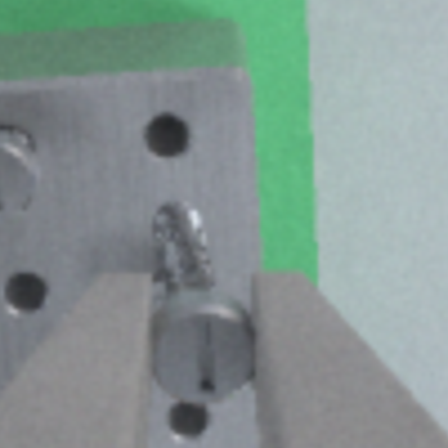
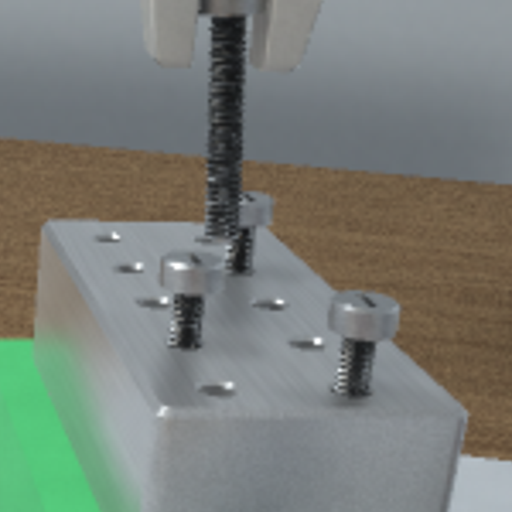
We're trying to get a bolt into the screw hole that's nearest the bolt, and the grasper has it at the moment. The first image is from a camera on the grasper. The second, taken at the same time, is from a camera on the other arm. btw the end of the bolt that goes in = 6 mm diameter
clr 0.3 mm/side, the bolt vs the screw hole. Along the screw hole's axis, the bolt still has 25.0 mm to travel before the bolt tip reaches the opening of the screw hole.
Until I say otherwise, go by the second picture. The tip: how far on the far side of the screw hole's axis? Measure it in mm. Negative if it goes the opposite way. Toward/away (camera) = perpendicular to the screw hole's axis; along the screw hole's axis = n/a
3.0
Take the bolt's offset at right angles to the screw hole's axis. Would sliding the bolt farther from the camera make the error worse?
Yes
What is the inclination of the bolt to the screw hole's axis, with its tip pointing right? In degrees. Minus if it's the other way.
5
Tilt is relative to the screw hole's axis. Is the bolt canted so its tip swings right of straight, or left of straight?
Right
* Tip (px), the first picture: (175,220)
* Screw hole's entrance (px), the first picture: (166,137)
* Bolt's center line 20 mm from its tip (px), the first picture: (188,281)
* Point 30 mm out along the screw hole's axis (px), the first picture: (161,208)
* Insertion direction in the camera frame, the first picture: [0.01, -0.32, 0.95]
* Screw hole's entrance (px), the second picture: (217,388)
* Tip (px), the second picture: (222,236)
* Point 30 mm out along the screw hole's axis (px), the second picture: (240,211)
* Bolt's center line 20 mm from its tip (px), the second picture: (226,111)
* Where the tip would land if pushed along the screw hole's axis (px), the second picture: (204,380)
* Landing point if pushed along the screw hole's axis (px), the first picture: (177,160)
